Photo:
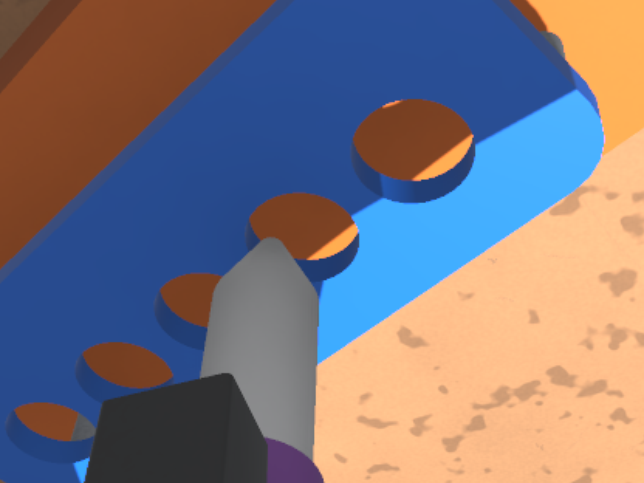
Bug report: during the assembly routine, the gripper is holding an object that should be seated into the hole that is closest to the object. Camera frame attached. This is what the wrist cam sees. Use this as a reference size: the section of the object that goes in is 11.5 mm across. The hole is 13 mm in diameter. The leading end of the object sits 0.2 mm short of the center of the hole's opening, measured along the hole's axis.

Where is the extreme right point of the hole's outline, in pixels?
[358, 247]
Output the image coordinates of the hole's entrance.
[302, 239]
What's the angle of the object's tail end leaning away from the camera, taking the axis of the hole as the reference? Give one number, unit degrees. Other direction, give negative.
-3
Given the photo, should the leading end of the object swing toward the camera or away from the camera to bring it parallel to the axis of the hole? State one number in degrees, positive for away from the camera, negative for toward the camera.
-3
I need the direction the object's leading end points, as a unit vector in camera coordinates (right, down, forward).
[0.03, -0.67, 0.74]
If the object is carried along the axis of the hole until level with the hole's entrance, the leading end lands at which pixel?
[271, 246]
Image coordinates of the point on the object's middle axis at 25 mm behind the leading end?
[256, 401]
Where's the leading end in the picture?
[271, 247]
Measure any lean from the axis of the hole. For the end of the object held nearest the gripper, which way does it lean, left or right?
right
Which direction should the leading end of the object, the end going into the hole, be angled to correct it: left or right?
right
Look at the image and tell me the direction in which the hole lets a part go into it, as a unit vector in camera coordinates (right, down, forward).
[0.06, -0.71, 0.70]
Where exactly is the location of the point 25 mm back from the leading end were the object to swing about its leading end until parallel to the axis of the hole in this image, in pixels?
[247, 411]
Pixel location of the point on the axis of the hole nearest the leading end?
[301, 240]
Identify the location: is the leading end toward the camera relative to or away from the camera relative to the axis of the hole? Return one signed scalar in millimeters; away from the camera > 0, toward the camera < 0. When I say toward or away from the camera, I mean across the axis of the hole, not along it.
+1.5
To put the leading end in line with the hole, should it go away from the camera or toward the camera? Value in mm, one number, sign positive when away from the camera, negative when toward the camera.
-1.5
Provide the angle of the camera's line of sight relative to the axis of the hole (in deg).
39°
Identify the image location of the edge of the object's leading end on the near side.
[272, 237]
